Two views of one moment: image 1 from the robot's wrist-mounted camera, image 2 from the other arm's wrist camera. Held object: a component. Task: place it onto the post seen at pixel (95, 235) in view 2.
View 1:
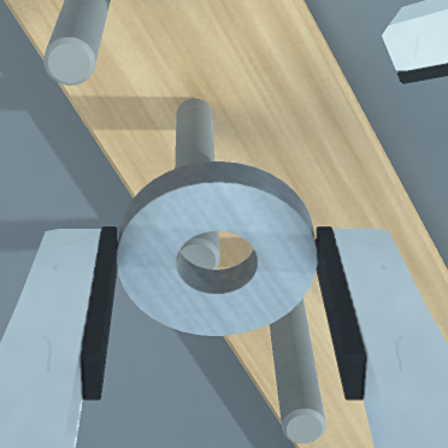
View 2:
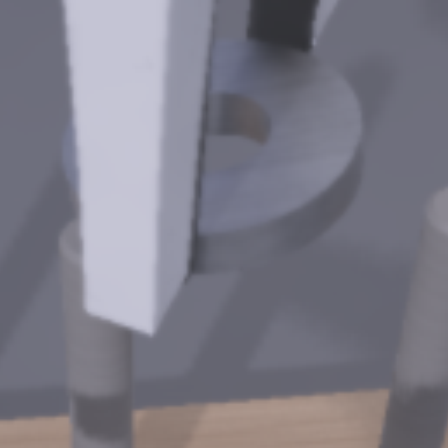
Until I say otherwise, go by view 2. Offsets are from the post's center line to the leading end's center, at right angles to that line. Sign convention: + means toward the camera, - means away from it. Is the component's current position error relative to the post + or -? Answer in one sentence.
The error is +.
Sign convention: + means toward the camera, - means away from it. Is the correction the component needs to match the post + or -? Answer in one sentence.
The correction is -.
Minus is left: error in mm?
10.0 mm
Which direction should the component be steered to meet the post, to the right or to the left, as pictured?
It should be steered to the left.
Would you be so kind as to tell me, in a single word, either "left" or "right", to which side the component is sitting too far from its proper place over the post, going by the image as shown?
right
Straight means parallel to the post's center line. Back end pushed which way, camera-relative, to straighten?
Toward the camera.
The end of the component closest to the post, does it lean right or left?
It leans right.
